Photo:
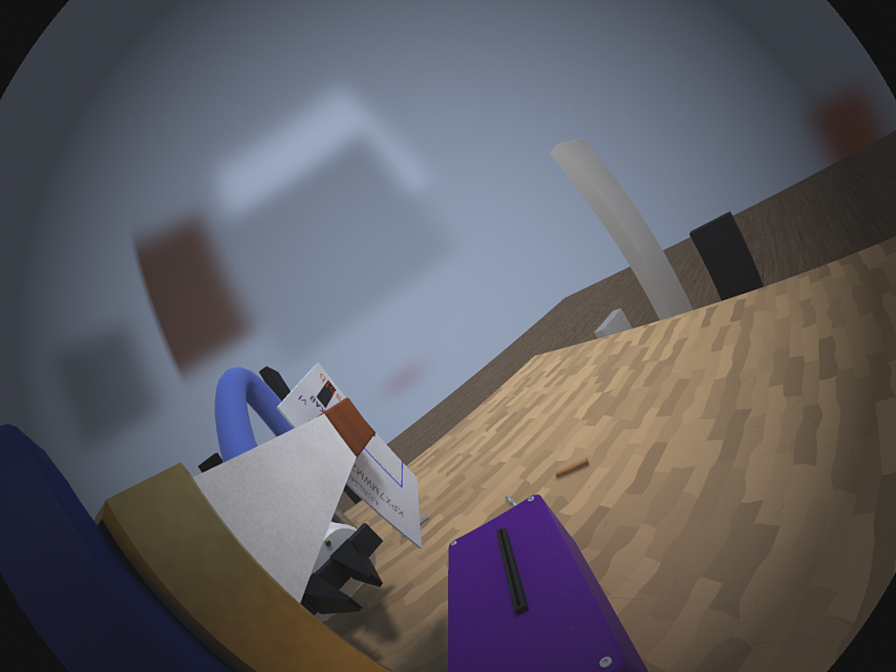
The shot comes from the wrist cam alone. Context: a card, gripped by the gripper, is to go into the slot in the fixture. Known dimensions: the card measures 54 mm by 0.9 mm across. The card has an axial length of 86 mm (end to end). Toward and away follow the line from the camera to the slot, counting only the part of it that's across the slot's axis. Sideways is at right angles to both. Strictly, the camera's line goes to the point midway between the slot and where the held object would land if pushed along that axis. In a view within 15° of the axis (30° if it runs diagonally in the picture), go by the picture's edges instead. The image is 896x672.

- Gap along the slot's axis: 36.6 mm
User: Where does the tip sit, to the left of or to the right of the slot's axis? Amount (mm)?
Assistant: 13.5 mm left
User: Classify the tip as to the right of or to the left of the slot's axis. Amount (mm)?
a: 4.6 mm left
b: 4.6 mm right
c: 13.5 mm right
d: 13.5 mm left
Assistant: d
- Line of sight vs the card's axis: 55°
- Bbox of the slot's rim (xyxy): [499, 530, 519, 604]
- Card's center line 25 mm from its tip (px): [387, 479]
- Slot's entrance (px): [508, 563]
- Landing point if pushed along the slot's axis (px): [459, 552]
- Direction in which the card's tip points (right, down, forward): [0.55, 0.80, 0.24]
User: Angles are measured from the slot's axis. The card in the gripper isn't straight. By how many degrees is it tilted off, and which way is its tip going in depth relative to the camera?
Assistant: 11°, tip away from the camera
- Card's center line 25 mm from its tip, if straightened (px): [388, 474]
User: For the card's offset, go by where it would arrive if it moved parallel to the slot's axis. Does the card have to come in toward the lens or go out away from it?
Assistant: in
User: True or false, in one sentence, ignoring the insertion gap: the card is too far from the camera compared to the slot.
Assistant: True, it is too far from the camera.
